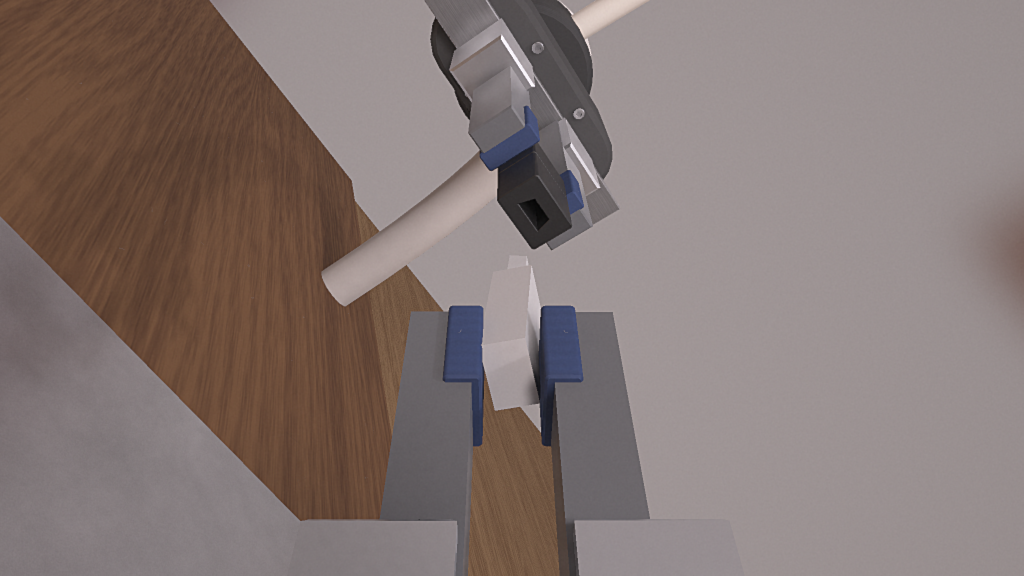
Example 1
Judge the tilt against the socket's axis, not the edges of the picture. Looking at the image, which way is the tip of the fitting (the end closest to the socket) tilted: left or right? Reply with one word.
right
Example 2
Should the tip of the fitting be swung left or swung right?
It should be swung left.
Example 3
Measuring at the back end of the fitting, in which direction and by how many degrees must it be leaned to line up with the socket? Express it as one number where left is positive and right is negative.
-3°
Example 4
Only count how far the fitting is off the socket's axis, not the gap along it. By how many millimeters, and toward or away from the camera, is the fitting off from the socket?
3.2 mm away from the camera.
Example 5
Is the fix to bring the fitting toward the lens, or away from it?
Toward the lens, 3.2 mm.
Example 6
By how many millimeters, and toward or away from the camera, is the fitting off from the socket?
3.2 mm away from the camera.
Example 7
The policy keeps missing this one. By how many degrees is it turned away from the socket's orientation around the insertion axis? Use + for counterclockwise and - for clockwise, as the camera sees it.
-21°
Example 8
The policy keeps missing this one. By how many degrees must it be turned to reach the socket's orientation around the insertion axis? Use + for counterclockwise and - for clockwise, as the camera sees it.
21°
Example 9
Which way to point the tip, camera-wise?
Toward the camera.
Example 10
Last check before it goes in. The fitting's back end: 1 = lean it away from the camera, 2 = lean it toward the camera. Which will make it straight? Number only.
1
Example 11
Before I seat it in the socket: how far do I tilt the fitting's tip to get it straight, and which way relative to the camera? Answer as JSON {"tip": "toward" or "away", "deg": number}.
{"tip": "toward", "deg": 8}
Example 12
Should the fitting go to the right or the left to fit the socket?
It should go to the right.
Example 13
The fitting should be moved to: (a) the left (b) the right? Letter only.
b
